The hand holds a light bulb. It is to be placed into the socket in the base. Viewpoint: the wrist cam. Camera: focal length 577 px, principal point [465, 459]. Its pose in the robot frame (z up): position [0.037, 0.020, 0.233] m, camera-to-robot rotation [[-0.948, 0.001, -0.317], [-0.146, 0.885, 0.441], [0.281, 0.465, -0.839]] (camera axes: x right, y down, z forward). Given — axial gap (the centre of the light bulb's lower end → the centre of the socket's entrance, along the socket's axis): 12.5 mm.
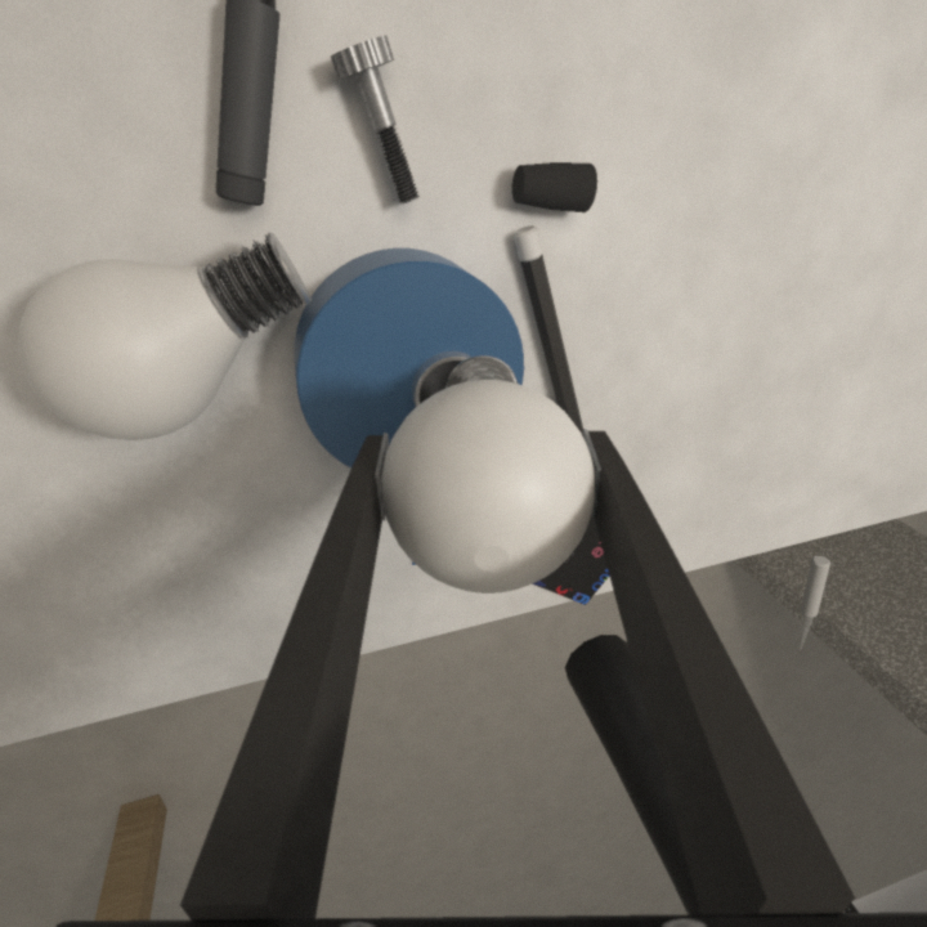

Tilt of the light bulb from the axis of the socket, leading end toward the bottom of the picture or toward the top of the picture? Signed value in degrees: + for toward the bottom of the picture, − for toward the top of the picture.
-5
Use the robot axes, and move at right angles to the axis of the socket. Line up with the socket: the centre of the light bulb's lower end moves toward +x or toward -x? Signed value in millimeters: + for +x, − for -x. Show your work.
Move to the right ≈ -7.1 mm, along [-0.99, -0.15, 0.00]
Move toward the bottom of the picture ≈ 7.0 mm, along [-0.15, 0.99, 0.00]
x: -7.1 × -0.99 + 7.0 × -0.15 = 6.0 mm
Answer: 6.0
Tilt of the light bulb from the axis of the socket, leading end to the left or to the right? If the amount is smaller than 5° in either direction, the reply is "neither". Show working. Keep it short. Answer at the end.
Leading end at [481, 387]
50 mm back along its center line: [486, 466]
If it were straight, that would be at [535, 449]
The difference has a component of 46.4 px to the left
At about 3.32 px/mm, that's 46.4 / 3.32 = 14.0 mm
Its rear end leans asin(14.0 / 50) = 16° that way, so its leading end points to the right
Answer: Right
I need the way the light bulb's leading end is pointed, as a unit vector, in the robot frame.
[-0.26, -0.13, -0.96]
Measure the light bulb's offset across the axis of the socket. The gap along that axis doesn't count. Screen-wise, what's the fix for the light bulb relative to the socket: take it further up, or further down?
Take it further down on the screen.
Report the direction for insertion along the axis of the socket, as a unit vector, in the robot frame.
[0.00, 0.00, -1.00]
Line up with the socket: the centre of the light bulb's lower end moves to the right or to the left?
Left
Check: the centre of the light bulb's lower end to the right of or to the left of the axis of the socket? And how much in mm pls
7.1 mm right
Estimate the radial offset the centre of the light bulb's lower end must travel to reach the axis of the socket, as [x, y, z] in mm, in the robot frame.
[6.0, 8.0, 0.0]
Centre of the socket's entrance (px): [453, 394]
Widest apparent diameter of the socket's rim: 71 px
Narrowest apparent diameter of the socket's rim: 63 px
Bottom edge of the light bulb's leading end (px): [481, 415]
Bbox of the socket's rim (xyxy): [419, 360, 487, 426]
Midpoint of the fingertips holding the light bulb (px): [485, 453]
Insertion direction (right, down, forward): [-0.28, -0.46, 0.84]
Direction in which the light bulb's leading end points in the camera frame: [0.00, -0.56, 0.83]
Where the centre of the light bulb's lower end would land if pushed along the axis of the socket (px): [471, 375]
